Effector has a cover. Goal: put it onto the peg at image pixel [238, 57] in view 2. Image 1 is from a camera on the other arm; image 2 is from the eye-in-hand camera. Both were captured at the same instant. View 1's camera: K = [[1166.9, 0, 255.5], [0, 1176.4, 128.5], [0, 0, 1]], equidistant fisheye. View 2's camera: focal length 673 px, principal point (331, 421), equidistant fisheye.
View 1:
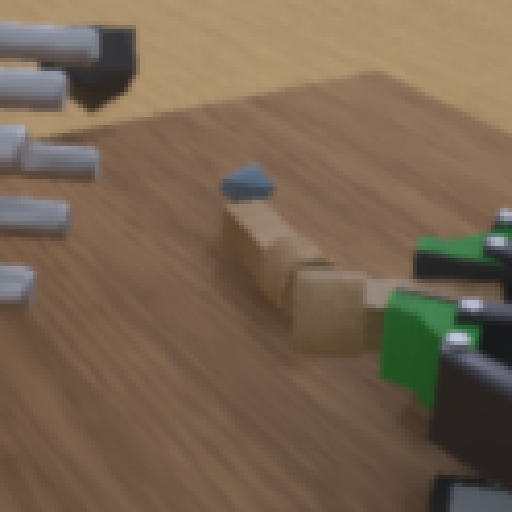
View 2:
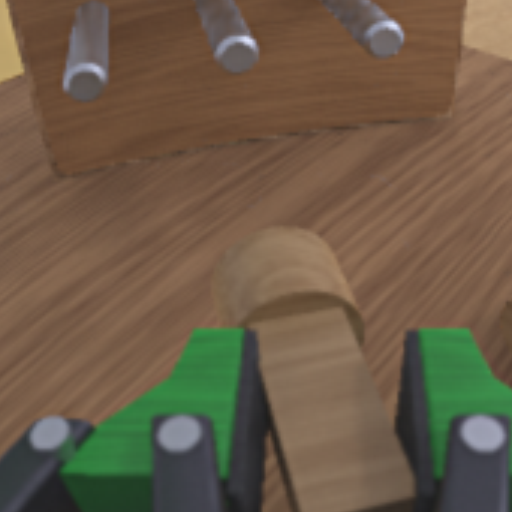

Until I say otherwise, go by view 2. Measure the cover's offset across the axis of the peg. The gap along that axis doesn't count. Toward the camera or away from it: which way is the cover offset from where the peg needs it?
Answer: Away
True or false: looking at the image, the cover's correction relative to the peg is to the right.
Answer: True
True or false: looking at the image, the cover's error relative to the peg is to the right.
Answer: False
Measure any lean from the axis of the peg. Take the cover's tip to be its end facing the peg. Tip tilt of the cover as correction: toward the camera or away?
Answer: As correction, the tip should be tilted 2° toward the camera.
